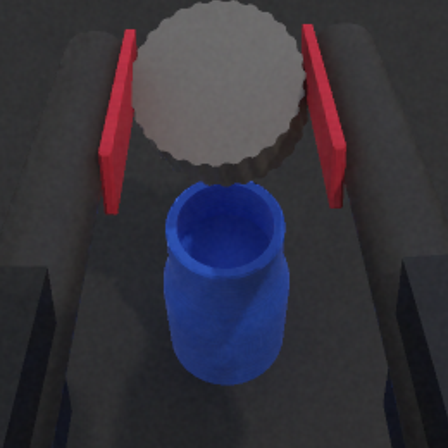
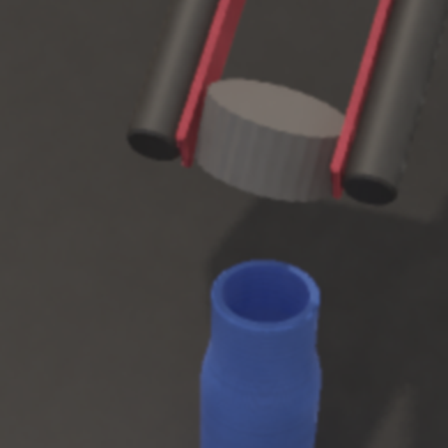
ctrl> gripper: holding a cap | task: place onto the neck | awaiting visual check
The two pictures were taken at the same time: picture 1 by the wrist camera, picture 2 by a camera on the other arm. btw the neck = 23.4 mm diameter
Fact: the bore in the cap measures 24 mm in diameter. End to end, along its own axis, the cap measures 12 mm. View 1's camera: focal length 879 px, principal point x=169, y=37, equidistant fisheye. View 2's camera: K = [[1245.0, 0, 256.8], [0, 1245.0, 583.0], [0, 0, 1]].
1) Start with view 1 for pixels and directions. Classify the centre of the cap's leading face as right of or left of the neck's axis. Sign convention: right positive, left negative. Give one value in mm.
0.7

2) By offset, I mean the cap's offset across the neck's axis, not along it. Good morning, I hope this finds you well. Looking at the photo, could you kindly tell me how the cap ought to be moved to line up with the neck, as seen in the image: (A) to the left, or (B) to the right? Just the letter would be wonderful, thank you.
A

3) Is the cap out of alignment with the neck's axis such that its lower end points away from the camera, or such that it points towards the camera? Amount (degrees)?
18° away

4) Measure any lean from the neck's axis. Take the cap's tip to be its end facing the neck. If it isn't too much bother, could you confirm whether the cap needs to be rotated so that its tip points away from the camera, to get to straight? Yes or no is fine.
No

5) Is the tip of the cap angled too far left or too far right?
Too far right

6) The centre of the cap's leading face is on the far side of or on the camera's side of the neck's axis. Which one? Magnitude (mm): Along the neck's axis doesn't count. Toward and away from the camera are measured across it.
4.0 mm to the far side

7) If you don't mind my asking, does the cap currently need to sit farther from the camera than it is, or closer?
closer
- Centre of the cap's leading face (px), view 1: x=226, y=106
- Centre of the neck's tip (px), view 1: x=225, y=225
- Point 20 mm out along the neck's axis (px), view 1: x=224, y=168
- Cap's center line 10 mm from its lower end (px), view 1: x=218, y=85
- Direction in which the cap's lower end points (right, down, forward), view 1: [0.19, 0.41, 0.89]
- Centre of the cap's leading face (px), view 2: x=263, y=170
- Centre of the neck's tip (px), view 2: x=265, y=293
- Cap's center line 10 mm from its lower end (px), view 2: x=277, y=119
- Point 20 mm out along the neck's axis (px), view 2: x=269, y=215
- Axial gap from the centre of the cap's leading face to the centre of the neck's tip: 32.8 mm
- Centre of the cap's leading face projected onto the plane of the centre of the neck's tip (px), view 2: x=257, y=304
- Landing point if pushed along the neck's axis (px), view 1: x=228, y=207

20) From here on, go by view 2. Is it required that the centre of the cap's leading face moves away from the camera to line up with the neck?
Yes

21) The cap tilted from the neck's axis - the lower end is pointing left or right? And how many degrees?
11° left

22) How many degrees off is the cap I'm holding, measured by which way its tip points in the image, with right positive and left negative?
-11°
